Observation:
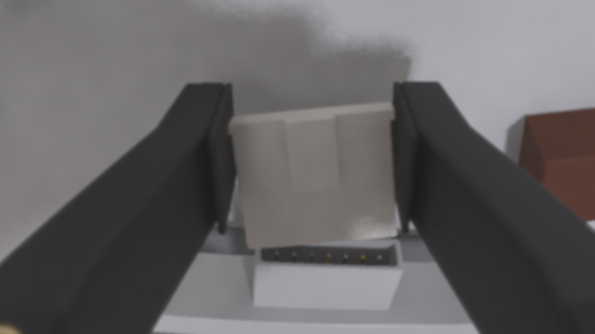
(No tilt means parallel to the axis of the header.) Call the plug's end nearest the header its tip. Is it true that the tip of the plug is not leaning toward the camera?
No
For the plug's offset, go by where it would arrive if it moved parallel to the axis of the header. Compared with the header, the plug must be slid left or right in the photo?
Right
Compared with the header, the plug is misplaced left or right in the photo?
Left
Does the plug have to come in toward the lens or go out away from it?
out
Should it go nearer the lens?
No
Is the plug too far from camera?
No
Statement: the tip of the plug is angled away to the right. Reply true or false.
true
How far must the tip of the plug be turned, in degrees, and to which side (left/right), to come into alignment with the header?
16 degrees, left
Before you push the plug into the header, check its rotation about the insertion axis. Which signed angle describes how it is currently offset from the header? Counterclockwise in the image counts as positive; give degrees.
-2°
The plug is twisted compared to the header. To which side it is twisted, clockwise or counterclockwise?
Clockwise
